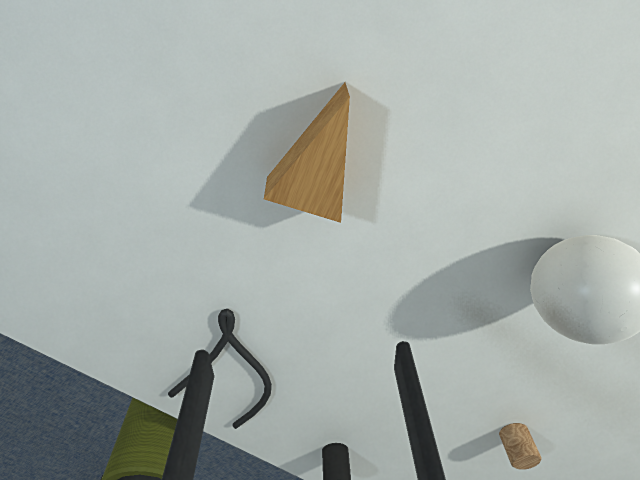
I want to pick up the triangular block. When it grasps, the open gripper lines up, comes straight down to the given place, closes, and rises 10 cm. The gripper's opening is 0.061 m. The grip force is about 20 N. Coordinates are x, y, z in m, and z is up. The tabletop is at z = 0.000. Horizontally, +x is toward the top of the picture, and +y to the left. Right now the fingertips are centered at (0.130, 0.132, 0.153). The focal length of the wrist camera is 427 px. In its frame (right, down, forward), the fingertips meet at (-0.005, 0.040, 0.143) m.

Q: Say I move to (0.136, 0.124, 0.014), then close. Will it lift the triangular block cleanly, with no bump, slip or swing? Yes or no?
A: Yes

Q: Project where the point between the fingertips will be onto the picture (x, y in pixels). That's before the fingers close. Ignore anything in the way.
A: (316, 166)
